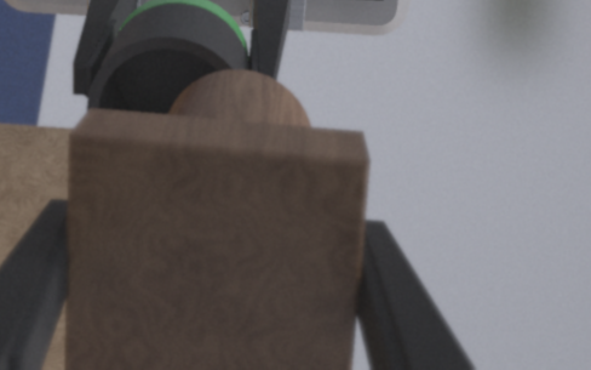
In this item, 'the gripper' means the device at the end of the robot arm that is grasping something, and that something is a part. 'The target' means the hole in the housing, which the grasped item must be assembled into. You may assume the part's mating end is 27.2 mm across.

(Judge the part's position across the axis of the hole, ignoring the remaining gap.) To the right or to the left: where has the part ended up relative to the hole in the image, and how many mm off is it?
To the right, 14.1 mm

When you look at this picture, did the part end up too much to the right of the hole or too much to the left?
right

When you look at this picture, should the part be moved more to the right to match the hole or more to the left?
left

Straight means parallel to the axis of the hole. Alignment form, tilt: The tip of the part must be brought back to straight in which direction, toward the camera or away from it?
The tip must be brought back 4° toward the camera.

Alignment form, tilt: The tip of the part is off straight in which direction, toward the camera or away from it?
The tip is off straight by 4° away from the camera.

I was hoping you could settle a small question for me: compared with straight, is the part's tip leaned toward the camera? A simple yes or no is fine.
No

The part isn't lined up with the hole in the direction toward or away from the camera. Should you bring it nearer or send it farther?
Farther

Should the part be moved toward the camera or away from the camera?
away from the camera

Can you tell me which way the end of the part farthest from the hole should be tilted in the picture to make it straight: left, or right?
Right
